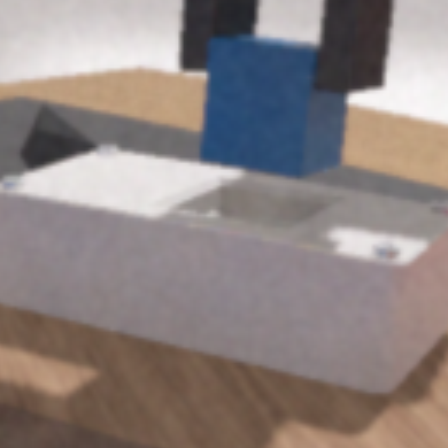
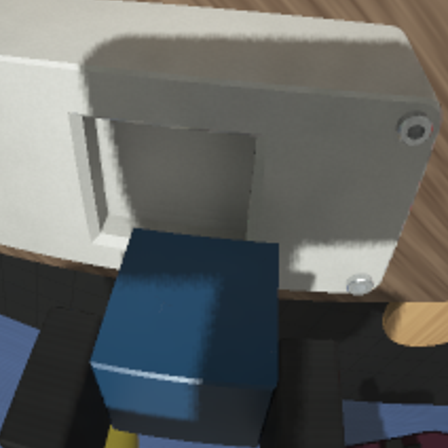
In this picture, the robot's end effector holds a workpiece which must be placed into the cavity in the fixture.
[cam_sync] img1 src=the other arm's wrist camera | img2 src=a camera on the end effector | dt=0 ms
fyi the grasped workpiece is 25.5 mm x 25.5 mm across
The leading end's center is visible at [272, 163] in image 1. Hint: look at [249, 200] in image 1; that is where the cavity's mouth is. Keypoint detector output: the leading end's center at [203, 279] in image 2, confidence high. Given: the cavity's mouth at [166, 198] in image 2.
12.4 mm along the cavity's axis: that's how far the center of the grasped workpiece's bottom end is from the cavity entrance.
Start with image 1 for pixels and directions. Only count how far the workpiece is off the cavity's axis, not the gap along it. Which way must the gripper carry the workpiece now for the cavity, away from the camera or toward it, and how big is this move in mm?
Away from the camera, 11.7 mm.
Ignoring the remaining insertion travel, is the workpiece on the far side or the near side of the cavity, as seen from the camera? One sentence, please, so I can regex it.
It is on the near side.
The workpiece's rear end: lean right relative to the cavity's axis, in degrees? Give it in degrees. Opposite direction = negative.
+2
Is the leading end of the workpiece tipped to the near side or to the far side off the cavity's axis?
near side
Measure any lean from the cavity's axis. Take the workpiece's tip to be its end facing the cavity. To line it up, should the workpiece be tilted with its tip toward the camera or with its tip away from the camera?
Tilt it 3° with its tip away from the camera.
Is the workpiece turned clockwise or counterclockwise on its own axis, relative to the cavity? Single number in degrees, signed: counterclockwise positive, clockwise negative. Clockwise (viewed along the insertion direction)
0
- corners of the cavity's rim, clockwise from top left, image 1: [159, 203], [221, 178], [335, 198], [283, 226]
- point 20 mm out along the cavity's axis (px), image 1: [254, 121]
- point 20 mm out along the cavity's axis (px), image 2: [144, 278]
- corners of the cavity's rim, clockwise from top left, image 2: [78, 122], [256, 143], [243, 259], [98, 239]
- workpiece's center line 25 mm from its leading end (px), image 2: [186, 394]
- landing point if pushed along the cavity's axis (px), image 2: [211, 233]
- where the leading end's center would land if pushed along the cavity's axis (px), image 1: [268, 213]
